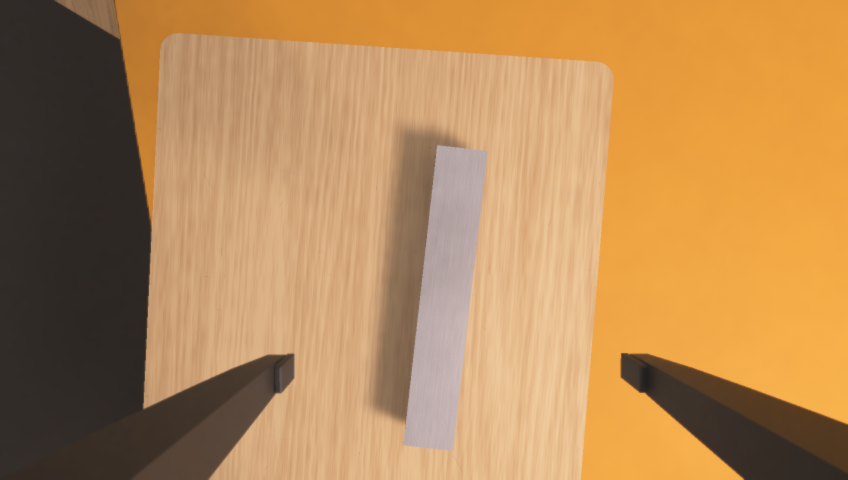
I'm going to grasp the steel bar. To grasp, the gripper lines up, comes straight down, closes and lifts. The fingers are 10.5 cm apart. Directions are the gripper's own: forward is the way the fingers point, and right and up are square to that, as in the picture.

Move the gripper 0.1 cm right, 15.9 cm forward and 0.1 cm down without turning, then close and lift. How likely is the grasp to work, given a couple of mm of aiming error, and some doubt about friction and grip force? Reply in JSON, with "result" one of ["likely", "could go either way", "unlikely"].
{"result": "likely"}

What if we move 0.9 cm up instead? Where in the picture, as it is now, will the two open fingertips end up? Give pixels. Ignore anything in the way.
[294, 336] and [620, 336]

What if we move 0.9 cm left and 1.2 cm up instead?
[266, 329] and [592, 328]
